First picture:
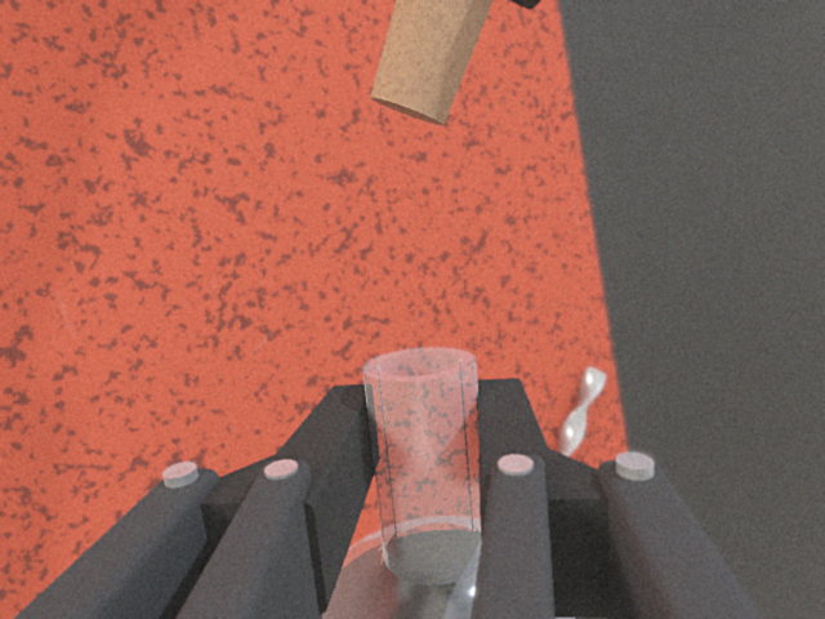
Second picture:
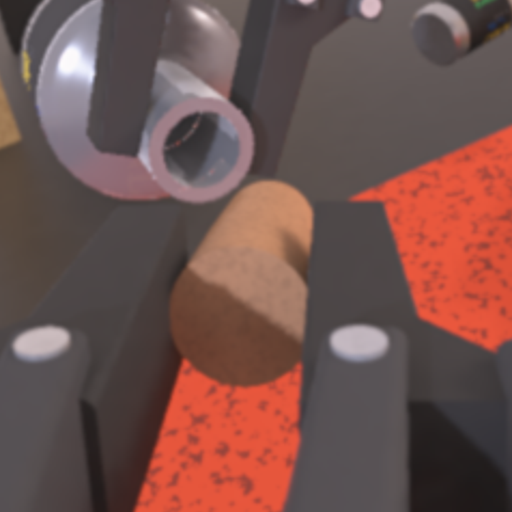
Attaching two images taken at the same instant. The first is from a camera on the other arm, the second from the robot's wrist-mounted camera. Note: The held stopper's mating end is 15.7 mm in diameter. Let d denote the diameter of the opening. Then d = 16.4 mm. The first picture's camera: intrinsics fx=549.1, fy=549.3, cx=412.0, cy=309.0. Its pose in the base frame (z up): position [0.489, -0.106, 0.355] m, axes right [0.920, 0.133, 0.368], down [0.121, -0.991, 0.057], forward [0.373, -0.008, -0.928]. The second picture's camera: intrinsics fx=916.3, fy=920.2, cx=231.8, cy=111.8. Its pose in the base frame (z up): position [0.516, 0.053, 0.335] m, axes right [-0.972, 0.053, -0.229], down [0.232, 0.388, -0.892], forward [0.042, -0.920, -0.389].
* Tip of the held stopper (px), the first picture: [407, 111]
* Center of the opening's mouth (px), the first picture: [419, 362]
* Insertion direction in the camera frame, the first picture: [0.09, 0.98, 0.19]
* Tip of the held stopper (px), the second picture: [269, 225]
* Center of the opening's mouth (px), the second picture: [201, 150]
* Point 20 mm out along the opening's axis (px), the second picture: [230, 179]
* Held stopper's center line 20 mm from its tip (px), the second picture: [257, 264]
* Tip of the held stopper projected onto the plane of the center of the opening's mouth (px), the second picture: [192, 145]
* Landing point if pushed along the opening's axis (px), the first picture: [429, 363]

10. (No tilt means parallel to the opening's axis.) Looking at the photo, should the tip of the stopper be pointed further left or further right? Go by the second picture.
It should be pointed further left.

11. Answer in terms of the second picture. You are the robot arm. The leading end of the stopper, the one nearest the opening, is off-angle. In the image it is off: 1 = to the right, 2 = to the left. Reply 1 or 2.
1

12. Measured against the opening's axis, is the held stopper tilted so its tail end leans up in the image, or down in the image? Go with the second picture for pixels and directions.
Up

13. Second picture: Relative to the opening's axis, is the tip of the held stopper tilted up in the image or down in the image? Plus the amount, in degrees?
6° down

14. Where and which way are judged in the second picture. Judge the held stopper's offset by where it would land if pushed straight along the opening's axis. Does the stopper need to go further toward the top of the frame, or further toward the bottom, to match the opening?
Further toward the bottom

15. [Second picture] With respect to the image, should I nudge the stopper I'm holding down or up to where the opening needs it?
down

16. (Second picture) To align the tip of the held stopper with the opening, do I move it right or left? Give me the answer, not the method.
Right

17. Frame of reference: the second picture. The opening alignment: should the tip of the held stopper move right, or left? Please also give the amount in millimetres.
1.9 mm right
